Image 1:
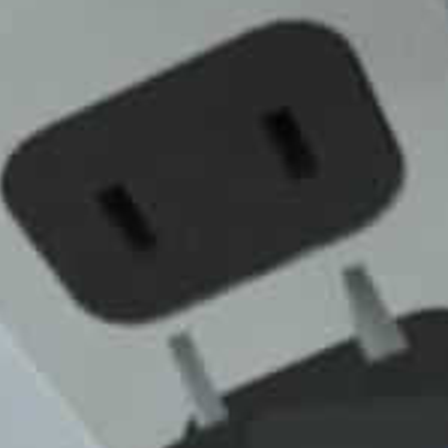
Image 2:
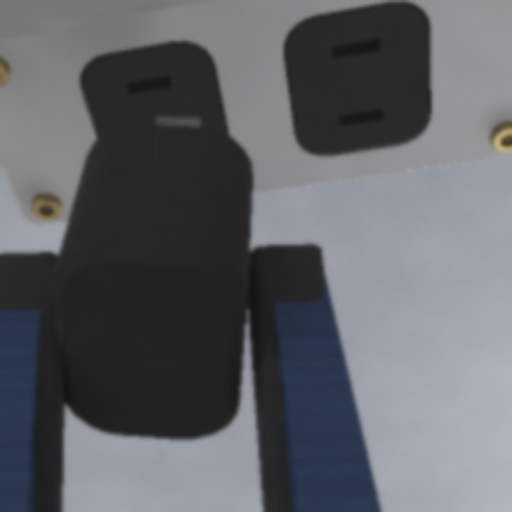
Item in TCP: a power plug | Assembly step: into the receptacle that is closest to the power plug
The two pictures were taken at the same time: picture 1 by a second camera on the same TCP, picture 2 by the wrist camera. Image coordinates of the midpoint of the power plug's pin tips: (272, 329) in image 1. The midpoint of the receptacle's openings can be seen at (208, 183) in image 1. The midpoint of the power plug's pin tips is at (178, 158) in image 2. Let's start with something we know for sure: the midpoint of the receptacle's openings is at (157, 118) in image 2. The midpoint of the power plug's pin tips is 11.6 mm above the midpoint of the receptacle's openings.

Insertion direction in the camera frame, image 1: [-0.23, -0.83, 0.52]
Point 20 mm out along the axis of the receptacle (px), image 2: (154, 203)
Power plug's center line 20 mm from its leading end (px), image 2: (166, 238)
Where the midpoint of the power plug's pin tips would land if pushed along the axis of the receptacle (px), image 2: (179, 110)
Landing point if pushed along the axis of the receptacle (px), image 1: (237, 211)
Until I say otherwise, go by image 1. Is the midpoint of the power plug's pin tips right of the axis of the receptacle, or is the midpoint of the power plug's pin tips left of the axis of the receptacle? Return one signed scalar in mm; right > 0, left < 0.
+1.4
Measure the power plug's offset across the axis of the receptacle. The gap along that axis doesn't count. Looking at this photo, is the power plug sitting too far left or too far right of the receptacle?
It's sitting too far right.
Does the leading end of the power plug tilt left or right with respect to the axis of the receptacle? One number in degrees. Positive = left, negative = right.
+7
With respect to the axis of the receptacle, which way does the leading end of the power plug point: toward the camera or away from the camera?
Away
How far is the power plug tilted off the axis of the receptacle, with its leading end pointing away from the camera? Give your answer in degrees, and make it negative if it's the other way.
+4
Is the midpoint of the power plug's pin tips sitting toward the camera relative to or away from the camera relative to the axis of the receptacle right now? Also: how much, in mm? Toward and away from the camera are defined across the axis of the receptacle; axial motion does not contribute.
Away, 3.4 mm
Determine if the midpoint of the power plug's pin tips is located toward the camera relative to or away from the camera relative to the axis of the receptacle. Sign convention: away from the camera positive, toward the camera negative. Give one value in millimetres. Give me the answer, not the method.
+3.4
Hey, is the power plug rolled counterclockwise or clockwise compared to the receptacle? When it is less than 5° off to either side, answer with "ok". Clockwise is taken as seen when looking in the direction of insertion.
Clockwise
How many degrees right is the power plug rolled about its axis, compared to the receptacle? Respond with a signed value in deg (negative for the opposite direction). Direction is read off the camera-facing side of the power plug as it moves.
+11
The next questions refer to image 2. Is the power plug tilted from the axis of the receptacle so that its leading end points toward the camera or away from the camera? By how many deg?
Away, 7°
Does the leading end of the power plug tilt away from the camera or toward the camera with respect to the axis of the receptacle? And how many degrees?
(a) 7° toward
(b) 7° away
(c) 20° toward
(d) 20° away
b
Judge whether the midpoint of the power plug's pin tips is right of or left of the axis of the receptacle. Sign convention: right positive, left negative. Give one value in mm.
+3.3
